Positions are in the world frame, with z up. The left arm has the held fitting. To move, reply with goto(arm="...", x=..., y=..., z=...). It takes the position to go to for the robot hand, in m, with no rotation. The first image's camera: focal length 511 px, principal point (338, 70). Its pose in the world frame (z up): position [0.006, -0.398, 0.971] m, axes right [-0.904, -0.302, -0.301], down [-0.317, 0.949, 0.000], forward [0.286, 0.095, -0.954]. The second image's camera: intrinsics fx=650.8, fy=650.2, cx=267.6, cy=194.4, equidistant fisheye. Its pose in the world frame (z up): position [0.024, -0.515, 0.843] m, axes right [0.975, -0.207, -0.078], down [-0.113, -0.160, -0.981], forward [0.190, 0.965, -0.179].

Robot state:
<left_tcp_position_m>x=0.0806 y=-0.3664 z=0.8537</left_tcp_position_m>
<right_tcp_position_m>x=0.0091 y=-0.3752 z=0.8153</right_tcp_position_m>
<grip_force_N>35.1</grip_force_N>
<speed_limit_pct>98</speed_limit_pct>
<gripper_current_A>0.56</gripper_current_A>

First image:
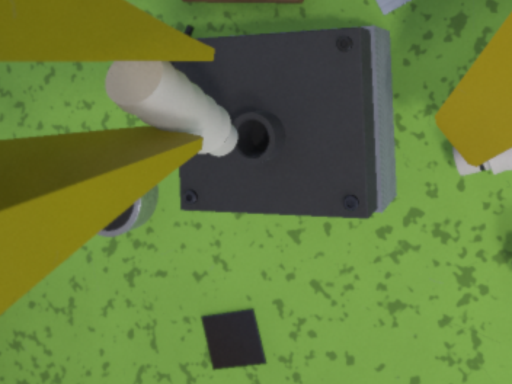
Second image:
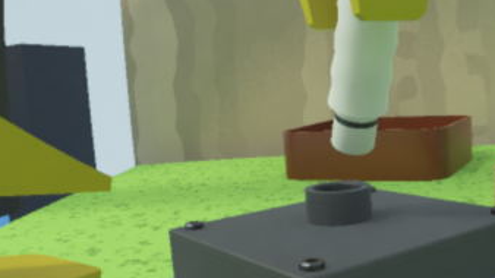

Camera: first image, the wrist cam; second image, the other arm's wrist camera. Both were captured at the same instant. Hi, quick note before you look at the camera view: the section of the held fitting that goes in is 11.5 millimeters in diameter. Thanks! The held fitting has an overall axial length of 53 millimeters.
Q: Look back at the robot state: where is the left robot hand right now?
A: x=0.0806 y=-0.3664 z=0.8537

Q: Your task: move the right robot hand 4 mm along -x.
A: goto(arm="right", x=0.0051, y=-0.3752, z=0.8153)

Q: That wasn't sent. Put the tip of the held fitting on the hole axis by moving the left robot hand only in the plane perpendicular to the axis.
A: goto(arm="left", x=0.0754, y=-0.3672, z=0.8537)
